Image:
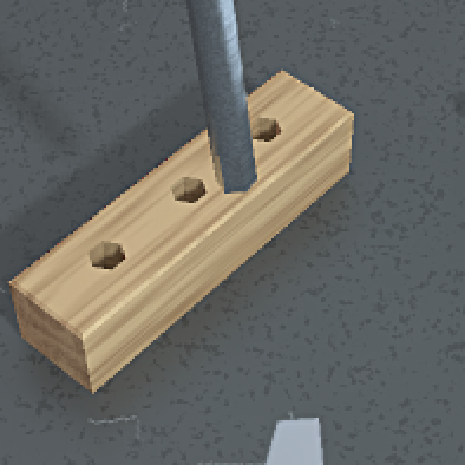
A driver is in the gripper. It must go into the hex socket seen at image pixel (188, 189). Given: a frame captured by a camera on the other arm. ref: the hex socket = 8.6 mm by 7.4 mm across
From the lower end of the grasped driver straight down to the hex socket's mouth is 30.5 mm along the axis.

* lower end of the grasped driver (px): (237, 182)
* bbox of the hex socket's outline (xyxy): [170, 176, 206, 202]
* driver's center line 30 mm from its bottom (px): (218, 59)
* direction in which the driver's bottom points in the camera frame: [0.09, 0.66, 0.75]
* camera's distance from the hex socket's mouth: 29.7 cm
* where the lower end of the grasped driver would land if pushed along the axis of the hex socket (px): (238, 278)
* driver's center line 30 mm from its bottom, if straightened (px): (234, 67)
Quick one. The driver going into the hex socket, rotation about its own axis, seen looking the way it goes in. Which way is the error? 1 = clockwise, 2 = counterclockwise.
2
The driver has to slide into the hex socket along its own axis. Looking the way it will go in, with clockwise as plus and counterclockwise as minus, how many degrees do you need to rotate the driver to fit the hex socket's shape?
+8°
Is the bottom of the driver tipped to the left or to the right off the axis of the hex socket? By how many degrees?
right, 5°
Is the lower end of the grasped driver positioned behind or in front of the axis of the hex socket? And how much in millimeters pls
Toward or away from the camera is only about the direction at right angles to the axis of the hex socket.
in front, 26 mm
